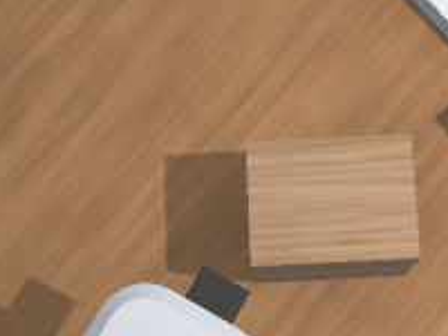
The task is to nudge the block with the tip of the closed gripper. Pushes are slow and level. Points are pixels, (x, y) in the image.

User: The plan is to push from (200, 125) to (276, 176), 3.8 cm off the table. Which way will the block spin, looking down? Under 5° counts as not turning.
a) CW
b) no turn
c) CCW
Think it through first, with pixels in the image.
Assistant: In the image, it goes mostly right.
The center of mass is at (330, 212).
The push's line passes through the center of mass.
Pushing right, through the center of mass, slides it with almost no turn.
Answer: b
